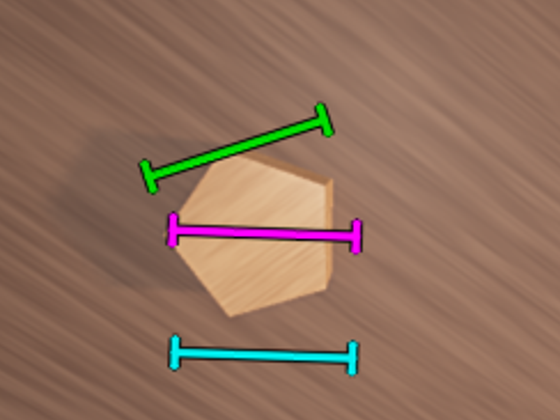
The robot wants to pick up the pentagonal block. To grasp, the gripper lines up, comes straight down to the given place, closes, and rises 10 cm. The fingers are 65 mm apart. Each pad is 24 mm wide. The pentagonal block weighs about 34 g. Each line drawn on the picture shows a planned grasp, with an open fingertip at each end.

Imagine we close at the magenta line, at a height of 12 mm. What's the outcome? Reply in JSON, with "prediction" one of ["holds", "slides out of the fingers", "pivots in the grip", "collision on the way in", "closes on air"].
{"prediction": "holds"}
